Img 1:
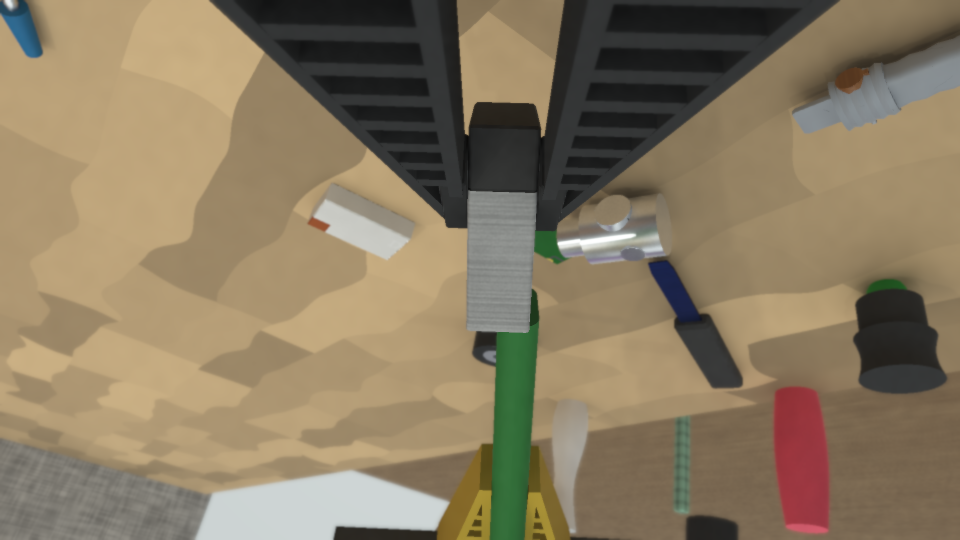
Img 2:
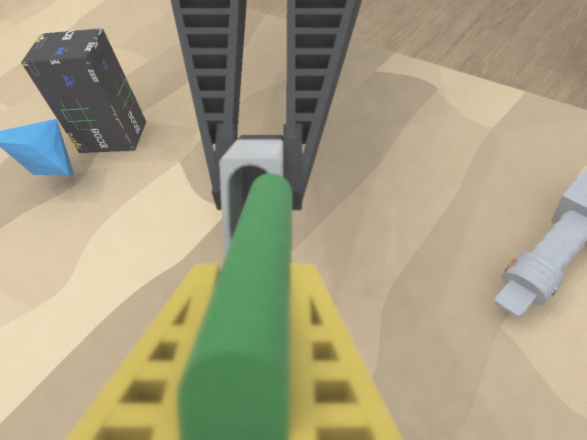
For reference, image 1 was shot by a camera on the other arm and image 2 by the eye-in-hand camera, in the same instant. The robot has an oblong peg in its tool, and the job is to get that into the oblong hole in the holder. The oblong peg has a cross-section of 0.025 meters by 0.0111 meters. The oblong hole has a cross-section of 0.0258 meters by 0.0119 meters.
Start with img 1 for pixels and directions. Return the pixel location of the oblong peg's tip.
(518, 304)

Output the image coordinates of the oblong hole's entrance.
(498, 304)

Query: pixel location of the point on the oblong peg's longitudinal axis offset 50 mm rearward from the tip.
(510, 448)

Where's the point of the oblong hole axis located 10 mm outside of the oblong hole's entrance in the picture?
(497, 335)

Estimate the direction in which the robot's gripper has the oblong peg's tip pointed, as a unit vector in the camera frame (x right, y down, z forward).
[0.02, -0.91, -0.42]

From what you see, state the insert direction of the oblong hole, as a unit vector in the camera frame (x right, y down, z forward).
[0.02, -0.91, -0.42]

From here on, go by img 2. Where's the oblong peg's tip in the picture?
(271, 218)

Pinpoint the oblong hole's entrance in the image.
(251, 212)

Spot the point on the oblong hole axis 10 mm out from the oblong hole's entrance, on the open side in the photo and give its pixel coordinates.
(248, 223)

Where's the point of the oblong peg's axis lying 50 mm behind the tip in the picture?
(259, 298)

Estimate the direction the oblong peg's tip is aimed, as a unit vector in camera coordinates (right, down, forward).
[0.00, -0.28, 0.96]

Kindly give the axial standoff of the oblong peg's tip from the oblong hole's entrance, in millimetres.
0.7 mm

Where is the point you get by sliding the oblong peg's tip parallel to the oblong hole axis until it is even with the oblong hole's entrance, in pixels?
(271, 217)

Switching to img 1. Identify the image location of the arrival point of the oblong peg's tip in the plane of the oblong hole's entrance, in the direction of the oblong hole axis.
(518, 302)

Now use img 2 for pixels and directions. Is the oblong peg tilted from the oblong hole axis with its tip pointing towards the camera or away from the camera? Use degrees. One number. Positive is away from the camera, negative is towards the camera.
0

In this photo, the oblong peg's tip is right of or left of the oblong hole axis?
right

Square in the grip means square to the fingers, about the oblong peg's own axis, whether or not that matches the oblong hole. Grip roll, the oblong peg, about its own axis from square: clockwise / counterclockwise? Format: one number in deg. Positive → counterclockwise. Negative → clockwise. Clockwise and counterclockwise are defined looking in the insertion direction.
0
